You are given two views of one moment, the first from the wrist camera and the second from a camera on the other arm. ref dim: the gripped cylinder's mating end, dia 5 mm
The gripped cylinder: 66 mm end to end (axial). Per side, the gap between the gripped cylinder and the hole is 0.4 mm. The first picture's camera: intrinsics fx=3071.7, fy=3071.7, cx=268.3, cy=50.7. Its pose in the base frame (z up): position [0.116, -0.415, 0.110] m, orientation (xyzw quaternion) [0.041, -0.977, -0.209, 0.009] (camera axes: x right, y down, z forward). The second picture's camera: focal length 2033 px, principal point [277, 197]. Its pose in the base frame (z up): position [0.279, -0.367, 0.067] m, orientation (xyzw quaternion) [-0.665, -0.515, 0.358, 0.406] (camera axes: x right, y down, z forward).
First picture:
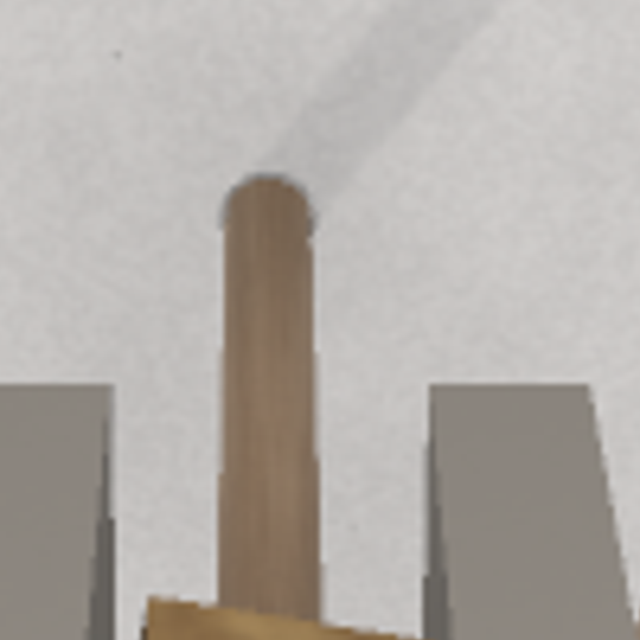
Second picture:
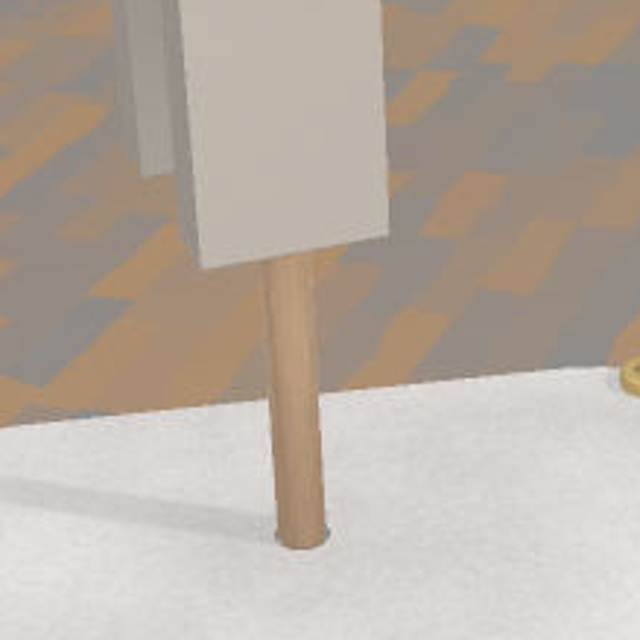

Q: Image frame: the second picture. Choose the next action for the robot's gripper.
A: It's lined up and straight, so guide it straight in.
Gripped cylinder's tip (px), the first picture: [268, 216]
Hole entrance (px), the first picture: [268, 215]
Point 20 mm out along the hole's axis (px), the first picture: [268, 391]
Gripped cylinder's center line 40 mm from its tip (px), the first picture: [269, 612]
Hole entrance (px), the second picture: [302, 534]
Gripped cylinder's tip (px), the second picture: [302, 533]
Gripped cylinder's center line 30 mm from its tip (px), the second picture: [285, 270]
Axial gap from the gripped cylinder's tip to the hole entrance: 0.2 mm
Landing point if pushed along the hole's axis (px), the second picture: [302, 534]
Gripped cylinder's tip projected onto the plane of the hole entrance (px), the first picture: [268, 215]
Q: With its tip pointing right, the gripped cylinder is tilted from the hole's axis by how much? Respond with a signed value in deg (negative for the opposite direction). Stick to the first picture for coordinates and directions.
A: 0
